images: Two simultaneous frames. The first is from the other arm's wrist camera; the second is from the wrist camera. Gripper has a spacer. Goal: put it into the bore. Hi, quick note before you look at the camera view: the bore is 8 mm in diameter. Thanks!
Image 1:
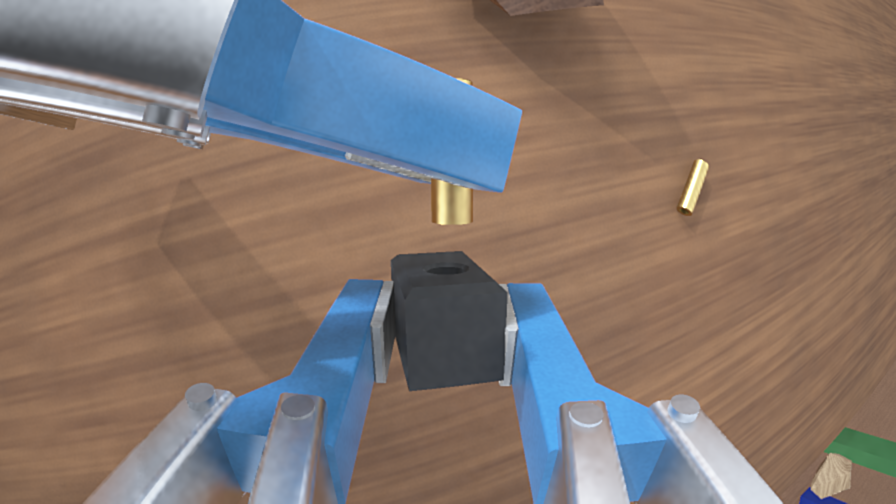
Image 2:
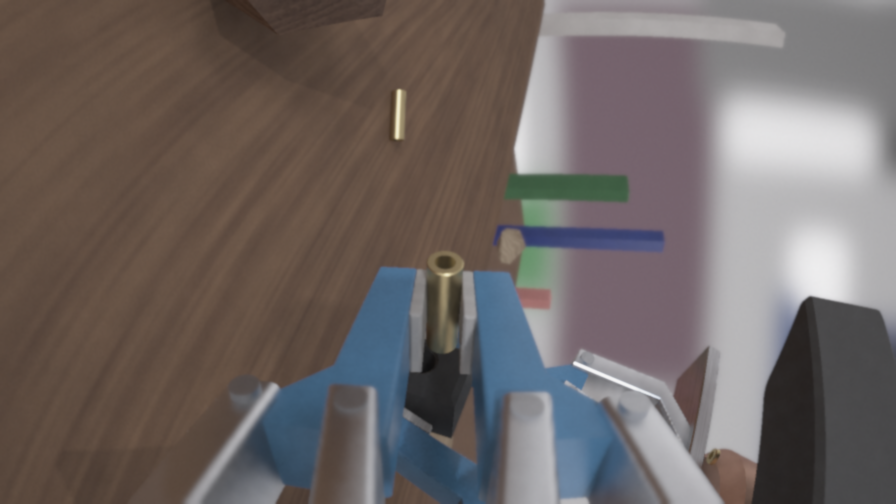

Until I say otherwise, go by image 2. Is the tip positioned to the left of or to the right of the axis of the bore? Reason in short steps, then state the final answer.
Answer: Tip at (441, 341), bore at (420, 359)
Gap along the axis ≈ 10.4 mm
Pushed straight in, it lands at (440, 365)
Its miss has a component of 19.9 px right
Scale that way ≈ 3.78 px/mm
Offset = 19.9 / 3.78 = 5.3 mm
So: right
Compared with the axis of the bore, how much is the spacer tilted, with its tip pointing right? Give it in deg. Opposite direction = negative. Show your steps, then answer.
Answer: Tip at (441, 341)
20 mm back along its center line: (444, 282)
If it were straight, that would be at (444, 282)
The difference has a component of 0.0 px left
At about 4.69 px/mm, that's 0.0 / 4.69 = 0.0 mm
Its back end leans asin(0.0 / 20) = 0° that way
So: 0
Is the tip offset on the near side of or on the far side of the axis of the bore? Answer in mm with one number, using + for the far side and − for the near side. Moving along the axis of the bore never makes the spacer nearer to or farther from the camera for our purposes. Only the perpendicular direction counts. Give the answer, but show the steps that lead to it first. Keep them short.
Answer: Image 2: tip at (441, 341), bore at (420, 359)
Image 1: tip at (452, 221), bore at (446, 268)
Let g be the gap along the axis, d the offset away from image 2's camera, and s the offset to the right in image 2
s ≈ 5.3 mm
In image 2 it looks 4.5 mm out along the axis: 0.6 g + 0.8 d - 0.03 s = 4.5
In image 1 it looks 8.6 mm out along the axis: 0.97 g + 0.14 d - 0.22 s = 8.6
Solving: g = 10.3 mm, d = -1.9 mm
So: -1.9
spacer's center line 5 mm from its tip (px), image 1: (452, 194)
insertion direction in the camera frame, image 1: [0.01, 0.97, 0.22]
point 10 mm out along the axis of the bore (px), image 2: (420, 335)
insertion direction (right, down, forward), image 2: [-0.04, 0.77, 0.63]
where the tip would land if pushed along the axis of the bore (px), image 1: (452, 275)
